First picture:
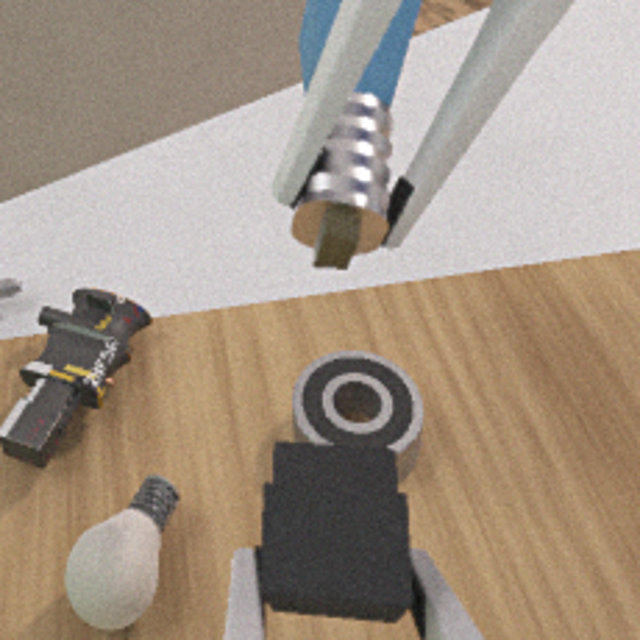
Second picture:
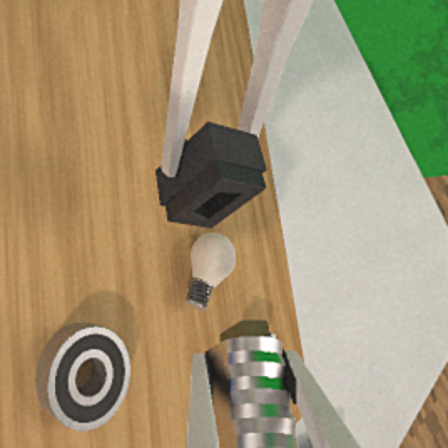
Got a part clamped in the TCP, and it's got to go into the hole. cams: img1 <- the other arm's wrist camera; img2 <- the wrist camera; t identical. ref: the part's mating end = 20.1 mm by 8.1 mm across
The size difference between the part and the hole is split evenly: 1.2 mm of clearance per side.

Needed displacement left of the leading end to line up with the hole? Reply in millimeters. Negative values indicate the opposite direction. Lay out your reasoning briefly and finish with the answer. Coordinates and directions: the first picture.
Leading end at (335,254), hole at (333,464)
Gap along the axis ≈ 43.5 mm
Pushed straight in, it lands at (336,464)
Its miss has a component of 3.1 px right
Scale that way ≈ 5.16 px/mm
Offset = 3.1 / 5.16 = 0.6 mm
Final answer: 0.6
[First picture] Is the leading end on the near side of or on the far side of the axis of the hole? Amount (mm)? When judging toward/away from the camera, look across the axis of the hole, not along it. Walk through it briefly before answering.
The first picture: leading end at (335,254), hole at (333,464)
The second picture: leading end at (241,328), hole at (215,205)
Let g be the gap along the axis, d the offset away from the first picture's camera, and s the offset to the right in the first picture
s ≈ 0.6 mm
In the first picture it looks 42.8 mm out along the axis: 0.98 g - 0.19 d = 42.8
In the second picture it looks -0.2 mm across the axis (right is positive): -0.68 d - 0.73 s = -0.2
Solving: g = 43.6 mm, d = -0.4 mm
Final answer: Near side, 0.4 mm
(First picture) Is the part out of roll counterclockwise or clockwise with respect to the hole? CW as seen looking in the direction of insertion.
Counterclockwise
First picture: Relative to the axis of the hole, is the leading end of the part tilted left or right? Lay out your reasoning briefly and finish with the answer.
Leading end at (335,254)
30 mm back along its center line: (346,141)
If it were straight, that would be at (334,138)
The difference has a component of 11.9 px right
At about 4.11 px/mm, that's 11.9 / 4.11 = 2.9 mm
Its back end leans asin(2.9 / 30) = 6° that way, so its leading end points left
Final answer: Left
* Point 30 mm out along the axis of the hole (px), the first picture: (333,313)
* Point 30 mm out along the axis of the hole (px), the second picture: (232,286)
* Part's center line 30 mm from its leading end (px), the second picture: (254,441)
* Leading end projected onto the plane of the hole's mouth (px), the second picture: (215,205)
